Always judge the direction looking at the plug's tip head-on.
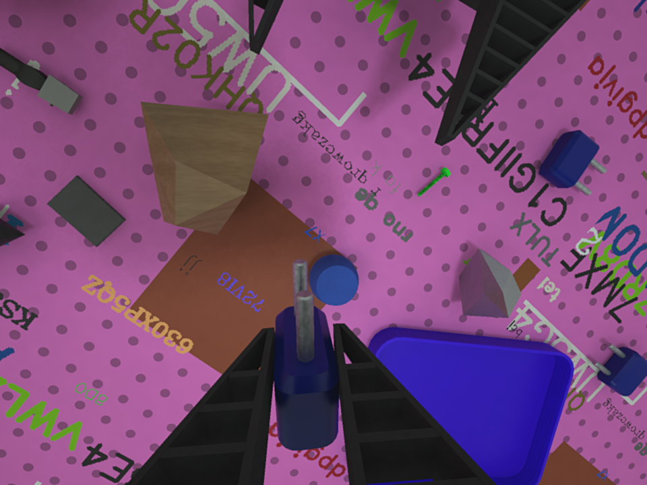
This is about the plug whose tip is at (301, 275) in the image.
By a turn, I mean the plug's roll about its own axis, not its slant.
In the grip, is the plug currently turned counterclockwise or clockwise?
counterclockwise
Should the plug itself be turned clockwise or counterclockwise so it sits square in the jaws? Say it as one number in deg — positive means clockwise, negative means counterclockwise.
4
